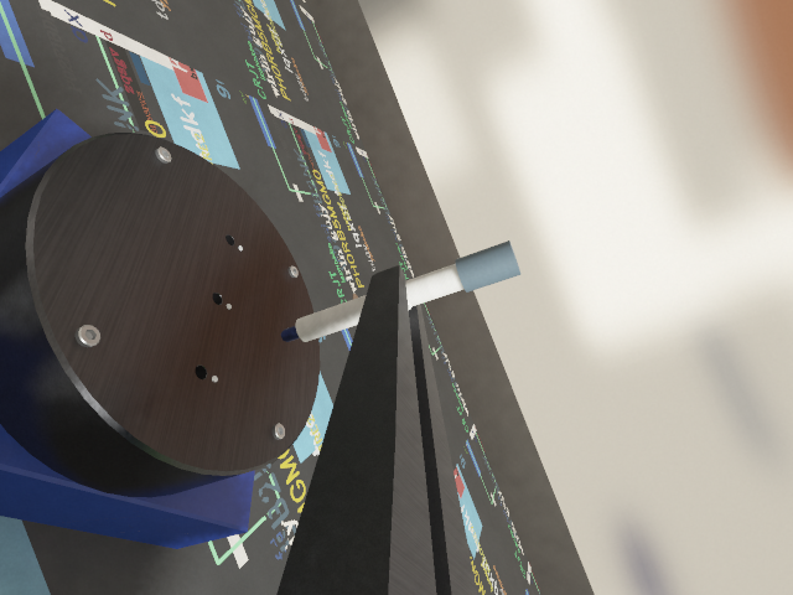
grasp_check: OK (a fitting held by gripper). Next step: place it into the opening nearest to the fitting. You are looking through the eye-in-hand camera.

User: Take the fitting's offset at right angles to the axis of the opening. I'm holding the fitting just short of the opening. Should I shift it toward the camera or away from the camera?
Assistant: I should shift it toward the camera.

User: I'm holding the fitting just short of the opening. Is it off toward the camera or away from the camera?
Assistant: It's off away from the camera.

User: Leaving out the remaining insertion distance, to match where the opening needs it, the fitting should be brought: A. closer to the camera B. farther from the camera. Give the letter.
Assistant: A

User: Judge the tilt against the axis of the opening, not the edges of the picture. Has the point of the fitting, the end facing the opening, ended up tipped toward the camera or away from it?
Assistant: Toward the camera

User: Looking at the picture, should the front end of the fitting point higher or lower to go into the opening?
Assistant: lower
